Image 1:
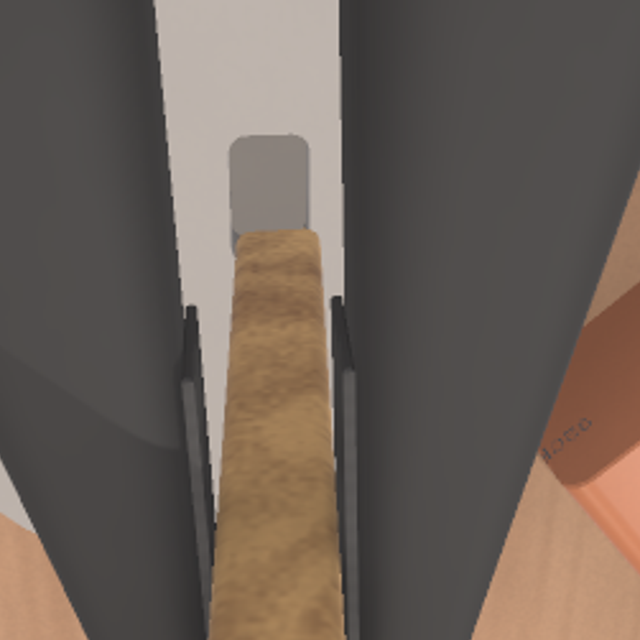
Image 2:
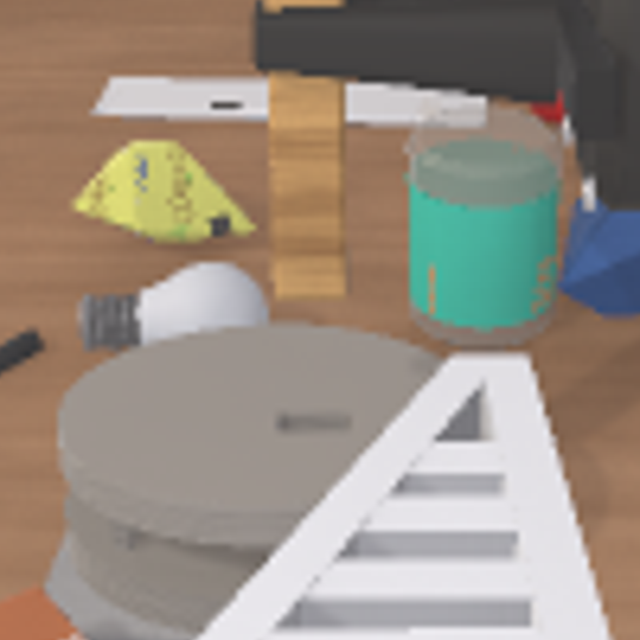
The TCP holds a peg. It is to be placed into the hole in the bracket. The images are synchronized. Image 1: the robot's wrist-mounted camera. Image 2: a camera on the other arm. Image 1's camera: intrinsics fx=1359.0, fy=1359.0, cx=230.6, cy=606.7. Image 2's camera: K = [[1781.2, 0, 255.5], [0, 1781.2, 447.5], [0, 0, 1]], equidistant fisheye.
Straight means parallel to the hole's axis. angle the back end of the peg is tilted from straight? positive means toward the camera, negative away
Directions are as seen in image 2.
-2°

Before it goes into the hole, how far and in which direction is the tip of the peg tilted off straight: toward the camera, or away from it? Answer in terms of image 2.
2° toward the camera

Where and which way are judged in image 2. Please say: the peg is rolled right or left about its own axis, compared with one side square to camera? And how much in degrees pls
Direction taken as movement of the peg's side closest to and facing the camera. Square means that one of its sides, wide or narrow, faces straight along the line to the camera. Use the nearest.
Unclear from this view: somewhere between 34° left and 7° right. A closer look or another angle would help.

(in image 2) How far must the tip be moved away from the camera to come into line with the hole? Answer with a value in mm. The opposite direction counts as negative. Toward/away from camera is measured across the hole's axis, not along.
0.3

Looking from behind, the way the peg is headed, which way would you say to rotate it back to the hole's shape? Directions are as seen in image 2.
Clockwise.

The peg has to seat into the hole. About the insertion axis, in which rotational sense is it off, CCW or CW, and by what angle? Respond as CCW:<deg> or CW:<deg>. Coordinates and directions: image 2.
CCW:2
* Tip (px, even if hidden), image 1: [280, 294]
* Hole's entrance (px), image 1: [269, 200]
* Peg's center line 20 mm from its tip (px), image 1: [280, 408]
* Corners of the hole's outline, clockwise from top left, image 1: [227, 136], [309, 133], [309, 261], [231, 264]
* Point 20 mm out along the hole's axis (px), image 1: [276, 283]
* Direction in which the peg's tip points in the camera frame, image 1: [0.03, -0.59, 0.81]
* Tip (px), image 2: [311, 296]
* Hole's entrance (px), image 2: [313, 421]
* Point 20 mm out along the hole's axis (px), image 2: [311, 309]
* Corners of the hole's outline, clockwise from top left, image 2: [278, 411], [352, 412], [350, 432], [274, 431]
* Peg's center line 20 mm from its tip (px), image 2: [308, 176]
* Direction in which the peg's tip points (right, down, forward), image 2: [0.03, 0.91, 0.41]
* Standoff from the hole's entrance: 22.4 mm
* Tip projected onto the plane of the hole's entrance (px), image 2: [313, 422]
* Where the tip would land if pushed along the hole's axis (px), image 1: [273, 200]
